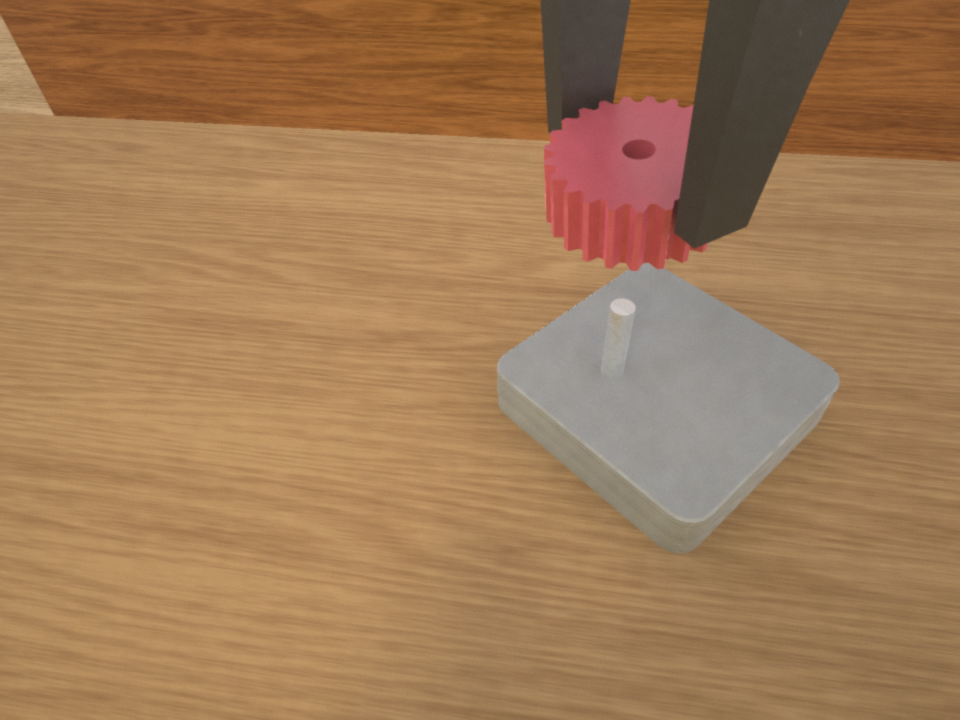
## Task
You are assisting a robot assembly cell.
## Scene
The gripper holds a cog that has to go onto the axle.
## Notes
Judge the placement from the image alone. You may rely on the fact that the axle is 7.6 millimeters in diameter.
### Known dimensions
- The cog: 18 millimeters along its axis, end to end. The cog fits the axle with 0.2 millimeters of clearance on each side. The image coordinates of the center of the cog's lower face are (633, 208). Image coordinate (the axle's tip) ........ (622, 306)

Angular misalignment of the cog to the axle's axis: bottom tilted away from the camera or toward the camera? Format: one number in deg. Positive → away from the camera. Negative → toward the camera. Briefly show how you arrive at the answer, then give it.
If it were straight, the cog would be seen about 55° from end-on
It's seen about 50° from end-on
Its tail end leans 55 - 50 = 5° toward the camera, so its bottom points away from the camera
Final answer: 5
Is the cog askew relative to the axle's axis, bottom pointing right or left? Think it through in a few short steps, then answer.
Bottom at (633, 208)
10 mm back along its center line: (636, 177)
If it were straight, that would be at (639, 175)
The difference has a component of 2.2 px left
At about 4.02 px/mm, that's 2.2 / 4.02 = 0.5 mm
Its tail end leans asin(0.5 / 10) = 3° that way, so its bottom points right
Final answer: right
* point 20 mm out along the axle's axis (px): (631, 255)
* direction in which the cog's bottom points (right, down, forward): [0.11, 0.61, 0.78]
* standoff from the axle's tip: 35.7 mm
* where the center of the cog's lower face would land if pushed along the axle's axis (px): (617, 307)
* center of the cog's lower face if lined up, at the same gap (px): (639, 208)
